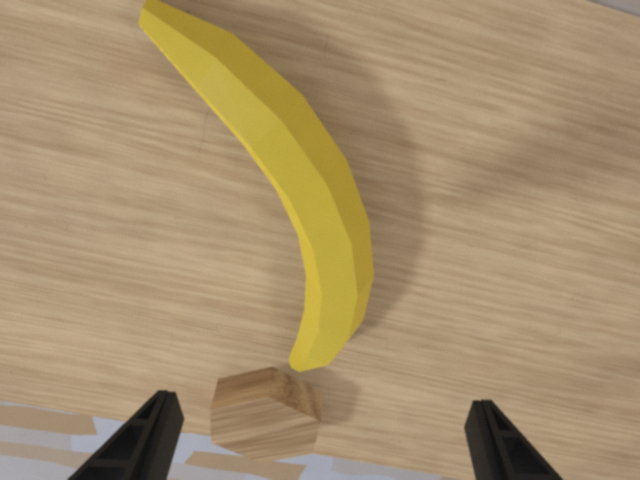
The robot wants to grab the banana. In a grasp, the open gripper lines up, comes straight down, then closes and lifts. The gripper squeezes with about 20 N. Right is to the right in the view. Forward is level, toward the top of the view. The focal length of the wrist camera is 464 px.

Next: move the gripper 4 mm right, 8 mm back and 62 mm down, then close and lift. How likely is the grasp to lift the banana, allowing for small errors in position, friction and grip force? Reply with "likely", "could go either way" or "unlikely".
could go either way
